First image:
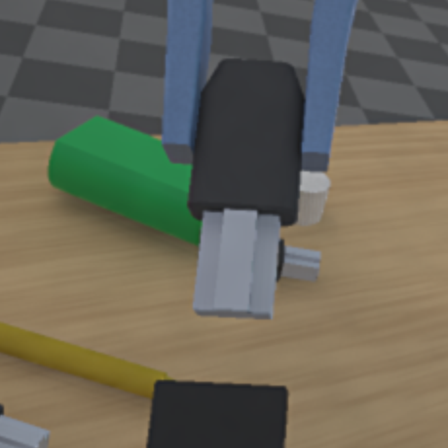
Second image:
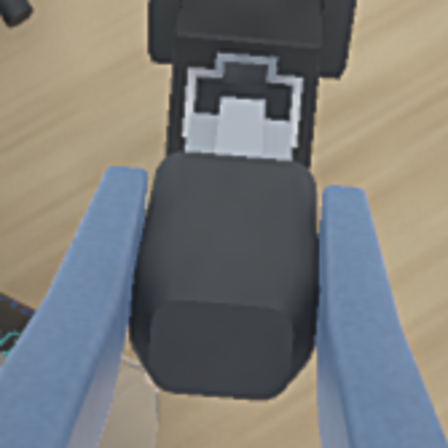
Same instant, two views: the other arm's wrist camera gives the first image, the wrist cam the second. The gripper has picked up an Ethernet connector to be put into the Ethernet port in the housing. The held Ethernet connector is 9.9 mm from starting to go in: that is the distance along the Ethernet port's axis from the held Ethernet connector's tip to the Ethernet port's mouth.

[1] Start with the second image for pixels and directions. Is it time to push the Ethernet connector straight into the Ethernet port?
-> Yes. It's lined up and straight, so push it straight in.
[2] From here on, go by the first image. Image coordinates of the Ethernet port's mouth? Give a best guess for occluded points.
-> (226, 385)
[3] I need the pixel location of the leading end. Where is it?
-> (233, 315)
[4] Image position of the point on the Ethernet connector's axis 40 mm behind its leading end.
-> (257, 71)
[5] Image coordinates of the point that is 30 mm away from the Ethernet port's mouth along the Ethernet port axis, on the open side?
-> (246, 185)
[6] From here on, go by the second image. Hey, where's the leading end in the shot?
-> (239, 143)
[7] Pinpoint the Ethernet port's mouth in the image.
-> (242, 107)
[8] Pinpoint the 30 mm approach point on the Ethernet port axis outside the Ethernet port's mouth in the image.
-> (231, 232)
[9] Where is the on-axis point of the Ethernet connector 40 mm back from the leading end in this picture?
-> (220, 349)
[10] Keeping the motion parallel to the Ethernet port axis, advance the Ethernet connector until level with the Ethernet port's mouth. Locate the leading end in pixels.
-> (242, 107)
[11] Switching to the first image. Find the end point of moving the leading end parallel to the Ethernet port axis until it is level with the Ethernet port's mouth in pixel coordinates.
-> (226, 385)
